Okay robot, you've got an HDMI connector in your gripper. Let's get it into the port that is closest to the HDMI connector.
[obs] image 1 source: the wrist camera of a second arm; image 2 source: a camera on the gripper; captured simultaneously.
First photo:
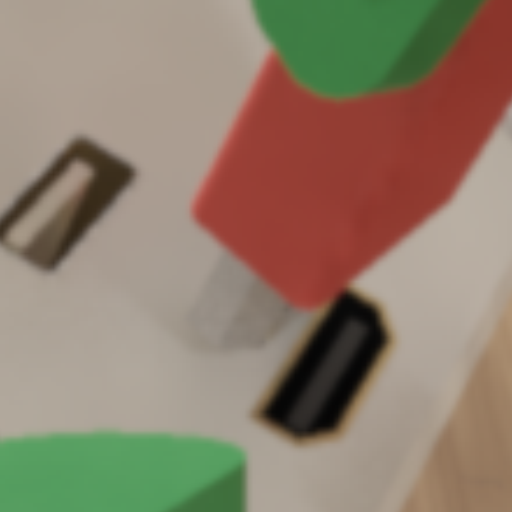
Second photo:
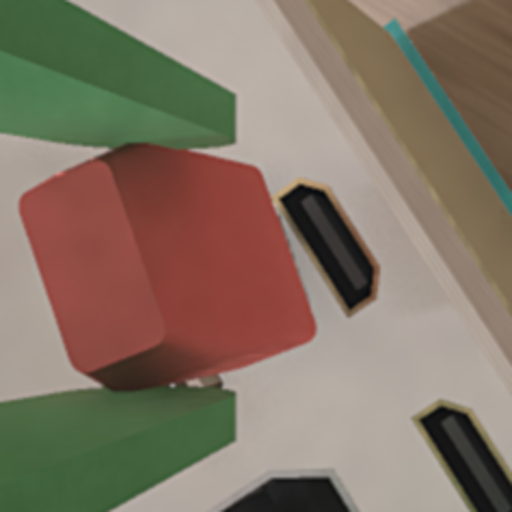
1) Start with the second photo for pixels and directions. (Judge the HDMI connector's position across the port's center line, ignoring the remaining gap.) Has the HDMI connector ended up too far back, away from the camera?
Yes
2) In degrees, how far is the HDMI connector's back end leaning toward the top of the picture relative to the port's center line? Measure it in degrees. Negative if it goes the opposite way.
0
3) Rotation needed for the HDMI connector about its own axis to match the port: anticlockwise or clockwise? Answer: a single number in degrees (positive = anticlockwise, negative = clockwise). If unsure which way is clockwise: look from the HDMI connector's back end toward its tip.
13
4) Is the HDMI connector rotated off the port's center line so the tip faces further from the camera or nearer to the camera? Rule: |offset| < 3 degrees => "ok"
ok
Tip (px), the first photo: [274, 294]
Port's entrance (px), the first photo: [333, 366]
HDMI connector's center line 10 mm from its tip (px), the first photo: [331, 196]
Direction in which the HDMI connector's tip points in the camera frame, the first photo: [-0.44, 0.69, 0.58]
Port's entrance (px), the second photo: [331, 241]
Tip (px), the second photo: [277, 267]
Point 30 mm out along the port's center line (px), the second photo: [214, 233]
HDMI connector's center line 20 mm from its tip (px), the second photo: [195, 267]
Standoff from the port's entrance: 2 mm
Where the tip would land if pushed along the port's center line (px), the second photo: [285, 267]
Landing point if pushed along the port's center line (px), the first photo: [262, 315]
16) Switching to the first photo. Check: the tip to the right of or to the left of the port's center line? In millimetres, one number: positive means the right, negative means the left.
-6
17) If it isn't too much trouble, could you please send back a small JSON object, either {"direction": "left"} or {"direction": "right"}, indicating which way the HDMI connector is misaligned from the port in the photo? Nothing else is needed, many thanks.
{"direction": "left"}
